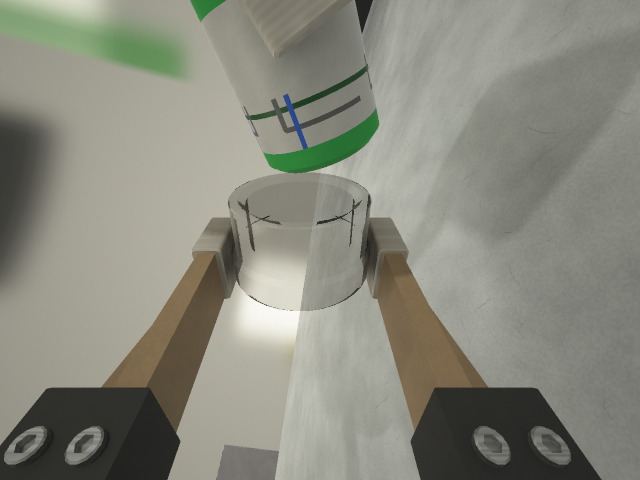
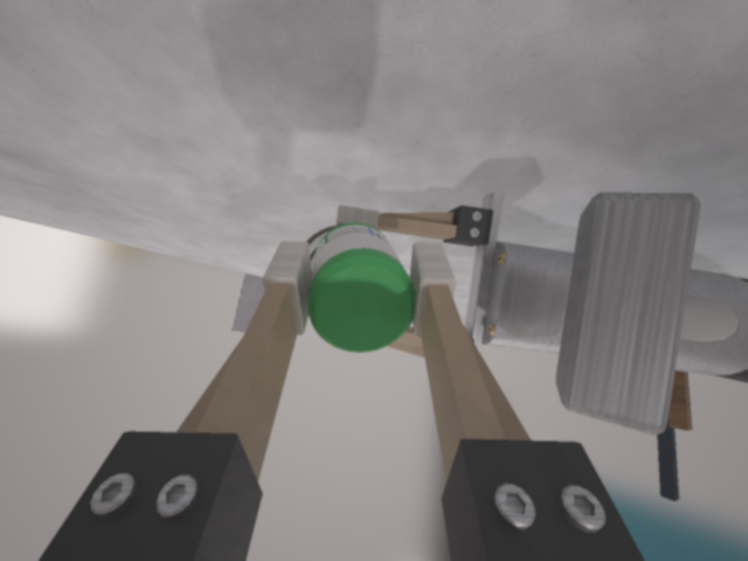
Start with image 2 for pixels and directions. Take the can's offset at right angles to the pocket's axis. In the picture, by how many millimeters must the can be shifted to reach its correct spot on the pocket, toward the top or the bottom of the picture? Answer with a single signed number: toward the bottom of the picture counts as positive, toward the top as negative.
+6.0 mm

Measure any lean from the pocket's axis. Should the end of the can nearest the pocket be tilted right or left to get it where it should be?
right

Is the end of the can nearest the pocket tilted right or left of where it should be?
left

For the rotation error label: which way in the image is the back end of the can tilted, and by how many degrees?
Right, 3°

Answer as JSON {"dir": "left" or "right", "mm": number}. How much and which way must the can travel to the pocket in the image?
{"dir": "left", "mm": 4.6}

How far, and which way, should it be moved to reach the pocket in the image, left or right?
4.6 mm left

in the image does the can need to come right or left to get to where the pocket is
left

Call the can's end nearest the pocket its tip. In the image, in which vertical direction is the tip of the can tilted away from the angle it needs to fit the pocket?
Up

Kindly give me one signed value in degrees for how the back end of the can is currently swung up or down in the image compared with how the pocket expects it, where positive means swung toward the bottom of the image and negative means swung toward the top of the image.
+21°

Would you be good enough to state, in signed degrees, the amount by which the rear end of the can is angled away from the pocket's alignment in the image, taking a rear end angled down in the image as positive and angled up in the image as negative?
+21°
